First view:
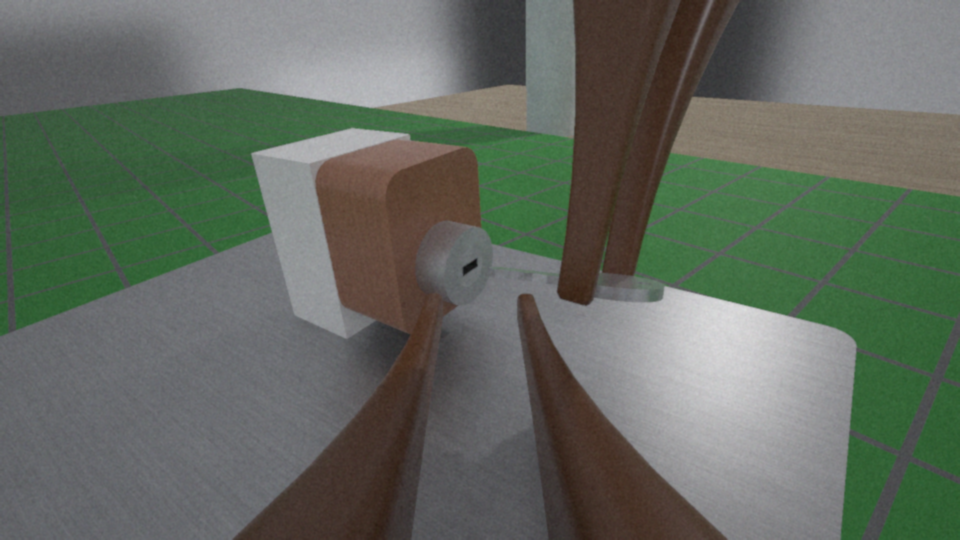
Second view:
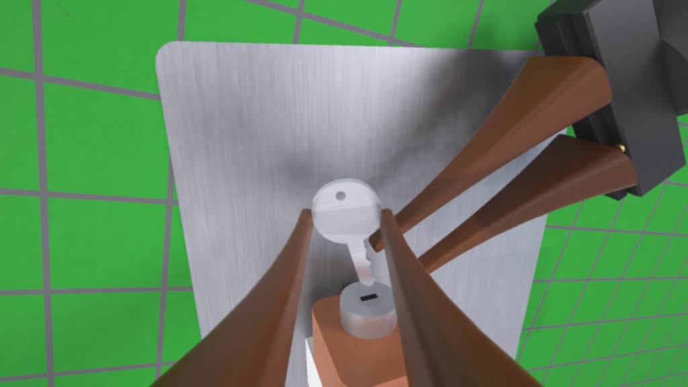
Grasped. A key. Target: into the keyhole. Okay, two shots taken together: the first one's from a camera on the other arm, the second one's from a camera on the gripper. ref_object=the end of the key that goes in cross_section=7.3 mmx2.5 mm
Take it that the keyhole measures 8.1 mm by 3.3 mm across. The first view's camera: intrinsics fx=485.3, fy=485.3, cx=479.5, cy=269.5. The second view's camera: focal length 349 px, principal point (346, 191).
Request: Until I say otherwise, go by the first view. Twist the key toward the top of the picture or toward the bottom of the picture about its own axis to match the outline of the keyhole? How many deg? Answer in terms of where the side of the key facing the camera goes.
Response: Down, 20°
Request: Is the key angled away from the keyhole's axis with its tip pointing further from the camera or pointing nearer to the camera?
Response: Nearer
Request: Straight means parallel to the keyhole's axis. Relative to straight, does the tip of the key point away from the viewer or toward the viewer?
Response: toward
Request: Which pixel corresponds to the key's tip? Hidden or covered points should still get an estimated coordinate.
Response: (489, 271)
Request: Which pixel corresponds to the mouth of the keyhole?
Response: (470, 266)
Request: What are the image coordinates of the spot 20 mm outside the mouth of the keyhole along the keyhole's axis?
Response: (523, 281)
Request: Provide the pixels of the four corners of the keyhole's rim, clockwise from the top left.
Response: (462, 267), (477, 257), (477, 266), (462, 276)
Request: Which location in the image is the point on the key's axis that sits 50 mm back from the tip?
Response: (658, 291)
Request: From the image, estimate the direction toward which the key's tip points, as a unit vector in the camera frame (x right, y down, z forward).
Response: [-0.94, -0.11, 0.31]
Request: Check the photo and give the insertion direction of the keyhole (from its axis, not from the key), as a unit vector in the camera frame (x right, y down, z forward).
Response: [-0.81, -0.23, 0.54]
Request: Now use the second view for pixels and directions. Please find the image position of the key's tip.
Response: (369, 283)
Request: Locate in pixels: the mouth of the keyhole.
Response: (368, 297)
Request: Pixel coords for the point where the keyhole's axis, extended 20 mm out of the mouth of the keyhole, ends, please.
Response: (369, 258)
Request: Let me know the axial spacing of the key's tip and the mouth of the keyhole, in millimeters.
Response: 7.5 mm
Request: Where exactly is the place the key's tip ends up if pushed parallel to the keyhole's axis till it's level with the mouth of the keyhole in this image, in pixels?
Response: (369, 297)
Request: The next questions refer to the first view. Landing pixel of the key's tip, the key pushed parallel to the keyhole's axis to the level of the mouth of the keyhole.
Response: (470, 265)
